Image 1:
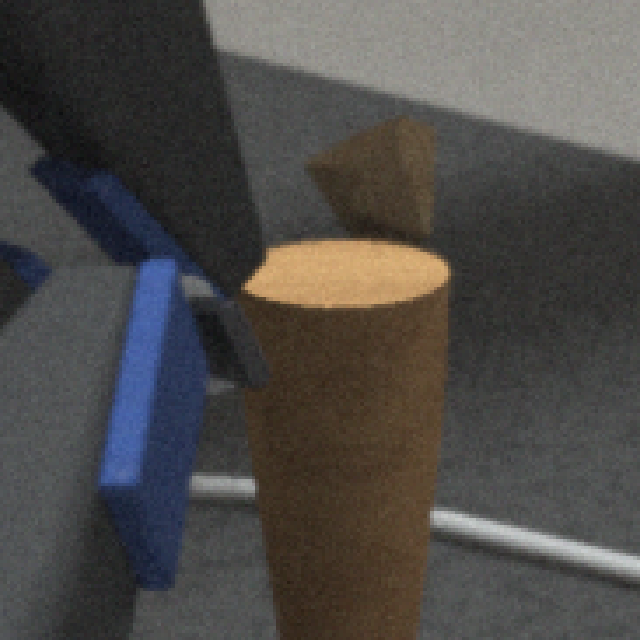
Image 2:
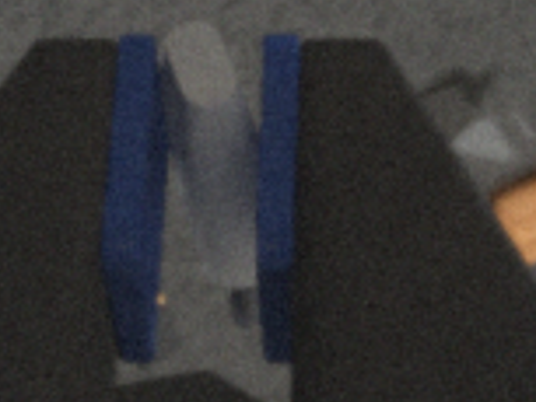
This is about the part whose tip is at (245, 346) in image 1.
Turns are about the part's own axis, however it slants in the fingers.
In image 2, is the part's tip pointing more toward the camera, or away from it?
away
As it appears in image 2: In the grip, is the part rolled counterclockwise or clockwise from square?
counterclockwise
